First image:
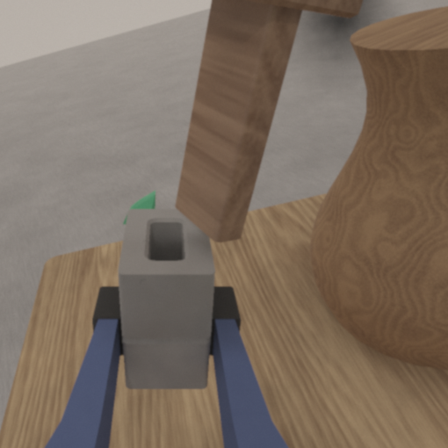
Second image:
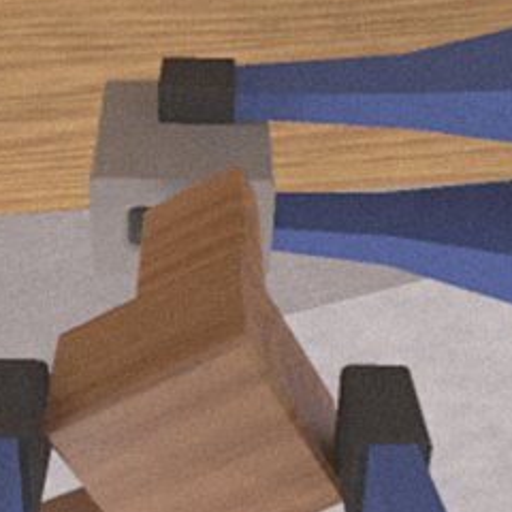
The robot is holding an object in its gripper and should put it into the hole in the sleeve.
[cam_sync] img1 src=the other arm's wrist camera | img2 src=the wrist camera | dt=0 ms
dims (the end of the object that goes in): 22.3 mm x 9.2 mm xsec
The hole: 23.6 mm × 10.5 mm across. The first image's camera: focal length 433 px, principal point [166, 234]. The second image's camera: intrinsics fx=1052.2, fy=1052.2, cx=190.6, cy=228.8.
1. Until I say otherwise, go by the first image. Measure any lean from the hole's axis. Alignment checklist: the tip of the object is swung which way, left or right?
left
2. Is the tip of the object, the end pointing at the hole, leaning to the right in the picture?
No
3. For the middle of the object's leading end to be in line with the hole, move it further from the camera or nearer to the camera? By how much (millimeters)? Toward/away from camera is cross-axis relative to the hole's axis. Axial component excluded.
Further, 3.2 mm
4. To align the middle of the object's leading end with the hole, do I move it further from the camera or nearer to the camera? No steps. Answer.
Further
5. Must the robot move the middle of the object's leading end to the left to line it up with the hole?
Yes
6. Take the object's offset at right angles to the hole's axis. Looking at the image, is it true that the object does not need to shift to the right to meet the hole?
Yes
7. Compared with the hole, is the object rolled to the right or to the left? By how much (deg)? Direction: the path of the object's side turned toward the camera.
Right, 30°
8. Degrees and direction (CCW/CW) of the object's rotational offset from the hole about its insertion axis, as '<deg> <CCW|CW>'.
30 CCW
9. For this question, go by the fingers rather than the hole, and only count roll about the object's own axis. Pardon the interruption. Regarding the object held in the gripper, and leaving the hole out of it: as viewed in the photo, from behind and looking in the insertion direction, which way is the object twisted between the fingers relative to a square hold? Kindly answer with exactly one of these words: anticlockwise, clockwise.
anticlockwise
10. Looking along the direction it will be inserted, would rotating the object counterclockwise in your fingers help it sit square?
No
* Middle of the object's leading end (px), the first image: [206, 221]
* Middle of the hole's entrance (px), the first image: [166, 237]
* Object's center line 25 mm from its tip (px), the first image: [225, 135]
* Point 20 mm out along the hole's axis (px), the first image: [166, 175]
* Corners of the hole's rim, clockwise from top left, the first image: [150, 219], [182, 219], [185, 258], [147, 258]
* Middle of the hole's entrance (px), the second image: [181, 229]
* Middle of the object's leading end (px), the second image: [200, 206]
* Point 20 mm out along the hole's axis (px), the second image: [179, 288]
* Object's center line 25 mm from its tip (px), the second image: [199, 267]
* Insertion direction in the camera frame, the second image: [0.01, -0.59, 0.81]
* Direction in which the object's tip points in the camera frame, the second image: [0.01, -0.46, 0.89]
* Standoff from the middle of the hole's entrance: 7.5 mm
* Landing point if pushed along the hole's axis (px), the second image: [200, 185]
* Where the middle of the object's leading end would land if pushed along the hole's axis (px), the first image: [205, 244]
